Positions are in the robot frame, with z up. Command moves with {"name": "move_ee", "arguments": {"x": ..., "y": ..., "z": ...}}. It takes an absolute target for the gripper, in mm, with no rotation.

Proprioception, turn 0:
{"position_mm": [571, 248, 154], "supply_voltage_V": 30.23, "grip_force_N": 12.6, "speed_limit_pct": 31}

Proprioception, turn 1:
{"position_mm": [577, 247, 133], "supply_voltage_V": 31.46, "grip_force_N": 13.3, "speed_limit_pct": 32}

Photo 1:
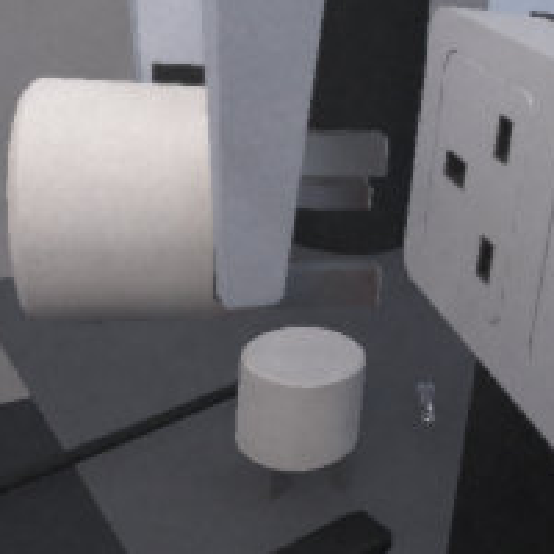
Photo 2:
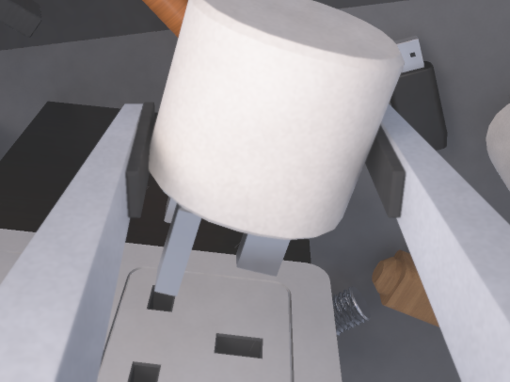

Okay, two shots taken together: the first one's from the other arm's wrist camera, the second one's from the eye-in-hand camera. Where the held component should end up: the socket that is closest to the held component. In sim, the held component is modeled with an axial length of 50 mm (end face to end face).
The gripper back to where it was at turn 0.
{"name": "move_ee", "arguments": {"x": 571, "y": 248, "z": 154}}
